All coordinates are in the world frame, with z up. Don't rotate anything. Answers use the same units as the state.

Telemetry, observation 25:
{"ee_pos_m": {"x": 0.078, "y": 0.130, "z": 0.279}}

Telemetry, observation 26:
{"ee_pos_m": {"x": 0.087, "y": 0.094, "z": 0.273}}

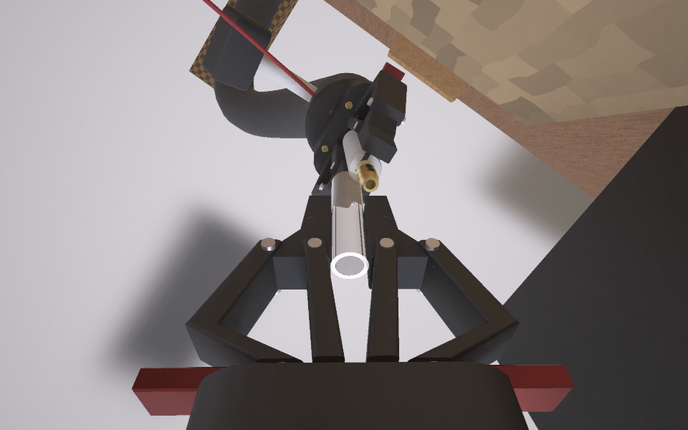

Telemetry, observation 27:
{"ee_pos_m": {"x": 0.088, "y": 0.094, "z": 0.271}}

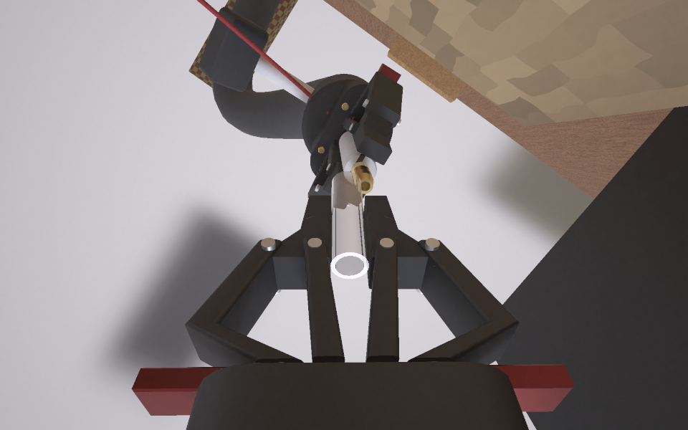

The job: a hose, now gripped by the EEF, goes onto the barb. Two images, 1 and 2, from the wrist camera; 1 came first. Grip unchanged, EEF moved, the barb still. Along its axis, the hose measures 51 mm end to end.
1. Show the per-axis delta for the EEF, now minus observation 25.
{"x": 0.010, "y": -0.036, "z": -0.008}
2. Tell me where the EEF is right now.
{"x": 0.088, "y": 0.094, "z": 0.271}
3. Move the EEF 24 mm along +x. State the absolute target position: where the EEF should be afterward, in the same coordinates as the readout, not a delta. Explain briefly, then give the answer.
Now at {"x": 0.088, "y": 0.094, "z": 0.271}
Move by {"x": 0.024, "y": 0.000, "z": 0.000}
x: 0.088 + 0.024 = 0.112
y: 0.094 + 0.000 = 0.094
z: 0.271 + 0.000 = 0.271
Answer: {"x": 0.112, "y": 0.094, "z": 0.271}
